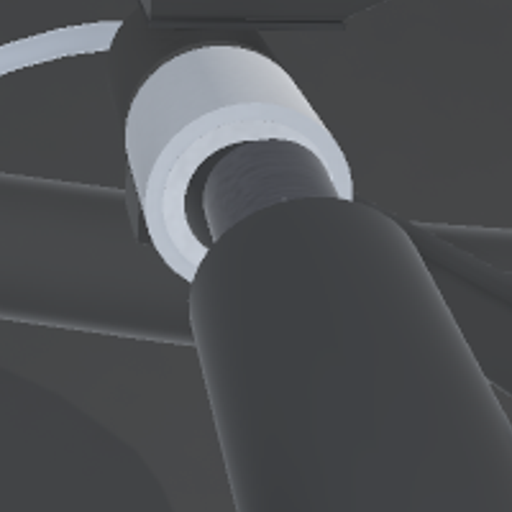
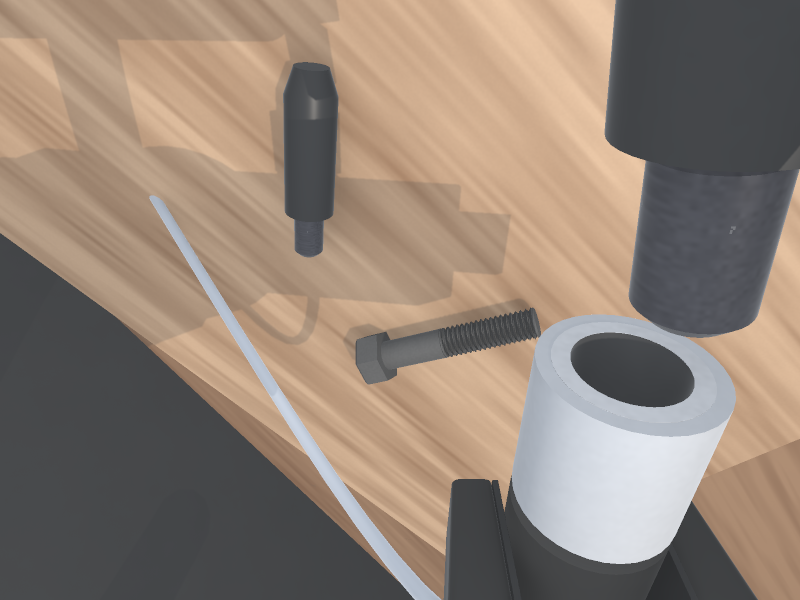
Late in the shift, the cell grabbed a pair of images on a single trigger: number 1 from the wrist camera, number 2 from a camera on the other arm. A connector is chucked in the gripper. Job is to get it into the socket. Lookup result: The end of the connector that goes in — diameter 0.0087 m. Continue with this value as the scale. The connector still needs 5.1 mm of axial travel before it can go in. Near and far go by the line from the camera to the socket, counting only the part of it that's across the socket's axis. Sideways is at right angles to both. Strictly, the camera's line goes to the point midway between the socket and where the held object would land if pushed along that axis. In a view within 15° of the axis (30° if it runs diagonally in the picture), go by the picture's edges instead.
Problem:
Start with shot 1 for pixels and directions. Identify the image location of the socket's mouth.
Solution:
(248, 201)
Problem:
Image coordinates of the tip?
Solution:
(263, 185)
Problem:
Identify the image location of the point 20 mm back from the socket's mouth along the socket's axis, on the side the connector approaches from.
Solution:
(308, 326)
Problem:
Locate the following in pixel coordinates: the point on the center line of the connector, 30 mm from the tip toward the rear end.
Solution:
(374, 477)
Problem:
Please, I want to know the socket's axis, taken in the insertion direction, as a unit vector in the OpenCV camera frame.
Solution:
[-0.01, -0.33, 0.94]
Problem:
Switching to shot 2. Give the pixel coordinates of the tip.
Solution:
(688, 313)
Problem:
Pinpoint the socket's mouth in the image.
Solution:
(630, 366)
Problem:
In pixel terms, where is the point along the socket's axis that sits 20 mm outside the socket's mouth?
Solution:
(709, 113)
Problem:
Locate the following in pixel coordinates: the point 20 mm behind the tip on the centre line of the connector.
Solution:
(746, 25)
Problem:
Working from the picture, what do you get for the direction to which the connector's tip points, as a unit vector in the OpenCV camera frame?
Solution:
[0.12, 0.83, 0.54]
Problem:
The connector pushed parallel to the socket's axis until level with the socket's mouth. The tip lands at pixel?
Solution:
(669, 365)
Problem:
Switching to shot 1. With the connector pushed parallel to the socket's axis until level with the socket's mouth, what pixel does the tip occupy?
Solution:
(249, 160)
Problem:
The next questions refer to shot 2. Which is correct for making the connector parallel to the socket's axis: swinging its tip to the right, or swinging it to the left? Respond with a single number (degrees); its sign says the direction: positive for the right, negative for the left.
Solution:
-6
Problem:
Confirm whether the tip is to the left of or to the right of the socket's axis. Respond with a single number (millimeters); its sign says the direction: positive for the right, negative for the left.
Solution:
2.7
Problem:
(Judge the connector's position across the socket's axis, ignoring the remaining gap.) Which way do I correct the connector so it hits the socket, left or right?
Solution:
left
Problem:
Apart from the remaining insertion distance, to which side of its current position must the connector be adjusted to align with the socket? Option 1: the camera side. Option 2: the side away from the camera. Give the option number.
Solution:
1
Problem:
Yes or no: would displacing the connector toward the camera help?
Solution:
Yes
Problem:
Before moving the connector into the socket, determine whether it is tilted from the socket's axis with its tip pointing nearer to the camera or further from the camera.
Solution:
further
